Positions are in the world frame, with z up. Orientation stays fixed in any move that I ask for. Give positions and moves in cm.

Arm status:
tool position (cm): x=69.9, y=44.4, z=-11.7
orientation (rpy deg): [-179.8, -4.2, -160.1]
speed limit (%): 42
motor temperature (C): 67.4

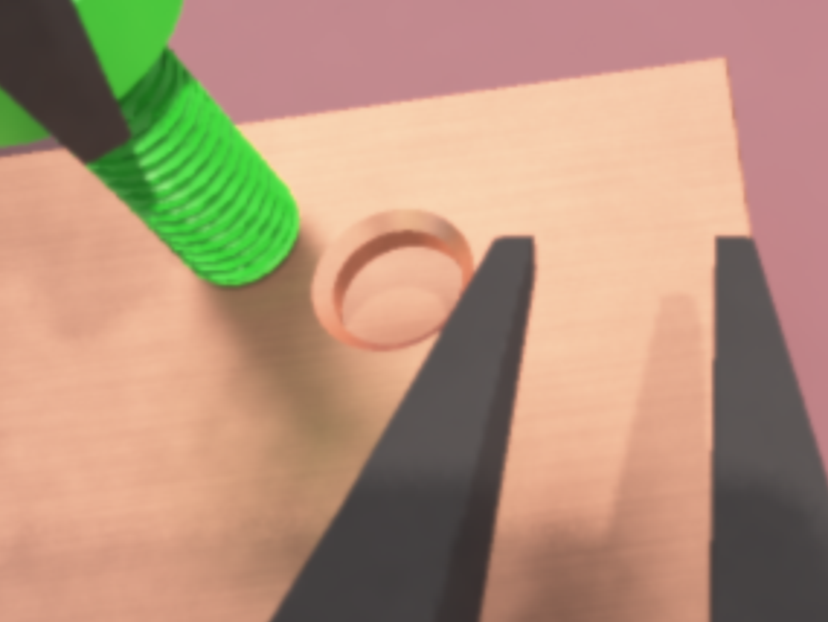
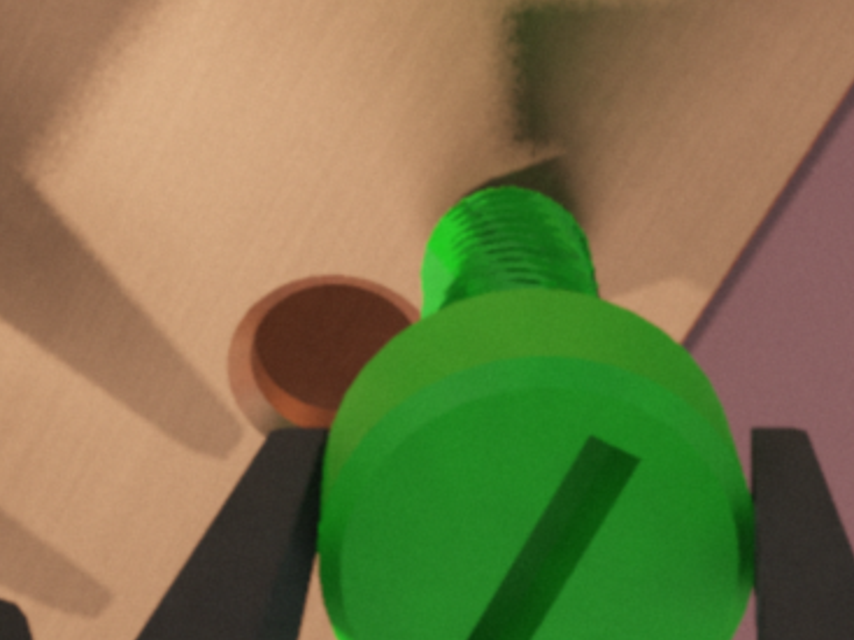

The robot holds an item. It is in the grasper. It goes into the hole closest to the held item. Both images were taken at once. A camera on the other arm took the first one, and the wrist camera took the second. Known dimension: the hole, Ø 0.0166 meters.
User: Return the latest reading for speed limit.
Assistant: 42%
